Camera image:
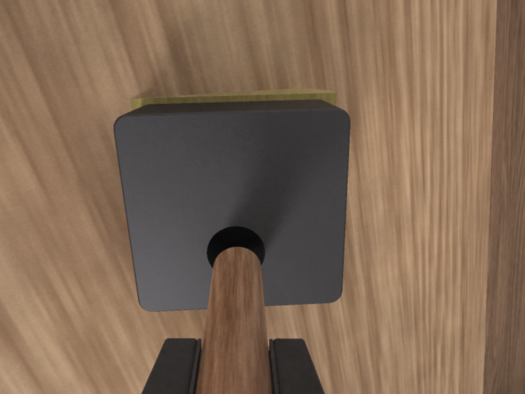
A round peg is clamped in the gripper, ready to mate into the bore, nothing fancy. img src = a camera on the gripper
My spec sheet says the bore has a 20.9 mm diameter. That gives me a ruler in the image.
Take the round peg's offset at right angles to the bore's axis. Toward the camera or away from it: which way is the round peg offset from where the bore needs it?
Away
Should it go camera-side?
Yes.
